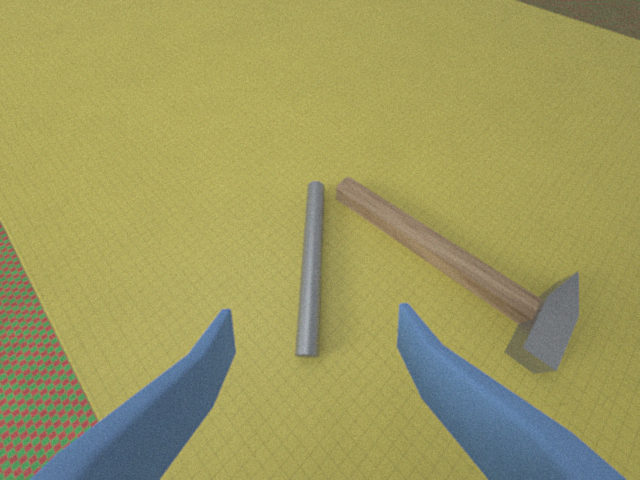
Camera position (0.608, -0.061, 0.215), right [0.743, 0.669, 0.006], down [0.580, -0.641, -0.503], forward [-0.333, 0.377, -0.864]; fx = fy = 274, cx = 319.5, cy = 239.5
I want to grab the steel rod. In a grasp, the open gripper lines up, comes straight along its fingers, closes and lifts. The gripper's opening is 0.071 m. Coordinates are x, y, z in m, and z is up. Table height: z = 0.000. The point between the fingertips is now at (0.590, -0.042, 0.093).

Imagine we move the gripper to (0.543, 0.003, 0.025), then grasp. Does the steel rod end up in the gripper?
No.
